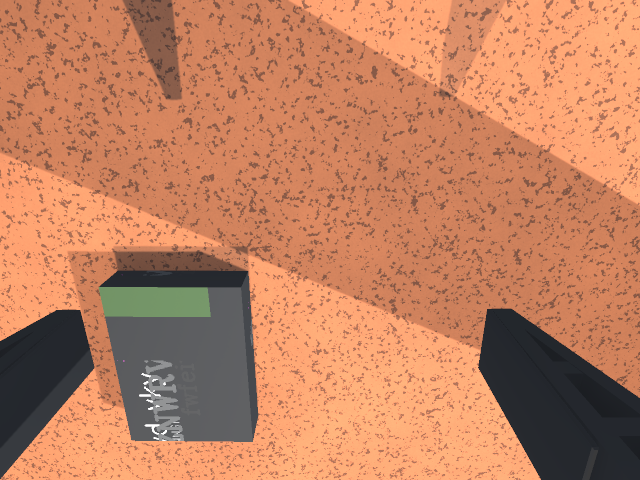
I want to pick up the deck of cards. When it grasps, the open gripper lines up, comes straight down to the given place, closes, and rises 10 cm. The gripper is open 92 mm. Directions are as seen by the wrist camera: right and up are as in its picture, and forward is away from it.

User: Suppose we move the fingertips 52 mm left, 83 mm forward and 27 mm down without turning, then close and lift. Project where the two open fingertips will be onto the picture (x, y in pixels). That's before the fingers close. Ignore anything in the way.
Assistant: (81, 351) and (287, 351)

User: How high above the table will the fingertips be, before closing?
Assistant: 12 mm

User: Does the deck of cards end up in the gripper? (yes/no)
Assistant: yes

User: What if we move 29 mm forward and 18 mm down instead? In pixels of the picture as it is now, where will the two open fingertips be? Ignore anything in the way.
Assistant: (143, 375) and (443, 375)

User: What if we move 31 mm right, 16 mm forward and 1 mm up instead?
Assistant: (233, 322) and (571, 321)

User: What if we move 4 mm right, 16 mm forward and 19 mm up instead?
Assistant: (135, 256) and (470, 255)

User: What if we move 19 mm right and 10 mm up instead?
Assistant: (169, 298) and (564, 297)
